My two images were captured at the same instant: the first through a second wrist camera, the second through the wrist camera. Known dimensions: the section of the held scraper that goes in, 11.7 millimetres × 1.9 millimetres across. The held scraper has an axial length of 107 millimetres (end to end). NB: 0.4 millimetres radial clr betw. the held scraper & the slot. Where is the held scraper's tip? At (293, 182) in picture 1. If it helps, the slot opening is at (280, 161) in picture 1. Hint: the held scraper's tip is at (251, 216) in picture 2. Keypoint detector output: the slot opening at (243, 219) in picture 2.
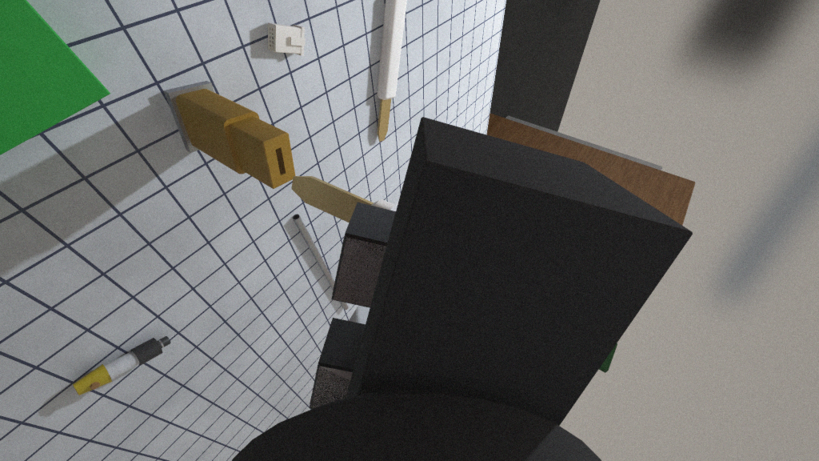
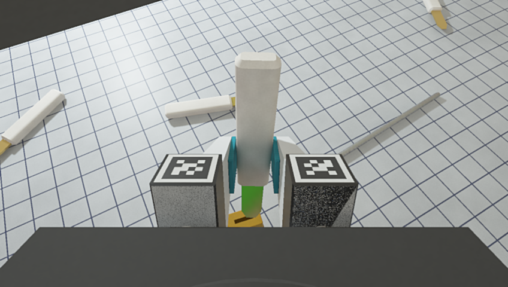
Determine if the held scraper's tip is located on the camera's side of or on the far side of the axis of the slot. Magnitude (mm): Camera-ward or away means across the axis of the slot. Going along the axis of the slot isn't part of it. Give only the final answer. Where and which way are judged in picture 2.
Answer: Camera's side, 2.2 mm

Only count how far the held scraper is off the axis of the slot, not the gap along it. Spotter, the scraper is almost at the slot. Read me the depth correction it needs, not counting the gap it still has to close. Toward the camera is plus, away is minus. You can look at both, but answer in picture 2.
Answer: -2.2 mm

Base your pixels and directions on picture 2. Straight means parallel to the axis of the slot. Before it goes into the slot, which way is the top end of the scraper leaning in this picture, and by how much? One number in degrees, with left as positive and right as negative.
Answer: -3.9°

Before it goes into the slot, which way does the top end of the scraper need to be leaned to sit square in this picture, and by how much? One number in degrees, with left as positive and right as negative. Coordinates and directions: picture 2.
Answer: 3.9°

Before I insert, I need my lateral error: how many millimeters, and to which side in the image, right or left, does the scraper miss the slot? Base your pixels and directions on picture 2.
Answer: 4.7 mm, right

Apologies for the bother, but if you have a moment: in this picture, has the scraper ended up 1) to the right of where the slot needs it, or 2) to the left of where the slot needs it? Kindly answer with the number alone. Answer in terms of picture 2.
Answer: 1

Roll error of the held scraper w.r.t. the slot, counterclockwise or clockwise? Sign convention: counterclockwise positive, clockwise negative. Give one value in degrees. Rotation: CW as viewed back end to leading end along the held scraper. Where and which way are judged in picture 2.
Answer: -17.6

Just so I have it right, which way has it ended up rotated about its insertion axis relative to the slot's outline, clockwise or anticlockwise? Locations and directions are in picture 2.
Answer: Clockwise

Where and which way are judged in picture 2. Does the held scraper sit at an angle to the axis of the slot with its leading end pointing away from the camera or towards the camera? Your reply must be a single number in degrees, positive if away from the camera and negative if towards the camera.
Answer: -13.1
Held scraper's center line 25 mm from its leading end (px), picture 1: (345, 205)
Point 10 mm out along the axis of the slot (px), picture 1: (296, 170)
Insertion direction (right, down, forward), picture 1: [-0.81, -0.43, 0.40]
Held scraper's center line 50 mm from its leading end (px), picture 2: (253, 163)
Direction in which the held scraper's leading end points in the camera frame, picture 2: [-0.03, 0.70, 0.71]
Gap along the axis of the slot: 10.5 mm
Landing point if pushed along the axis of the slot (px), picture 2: (251, 221)
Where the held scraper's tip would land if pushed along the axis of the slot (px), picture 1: (276, 173)
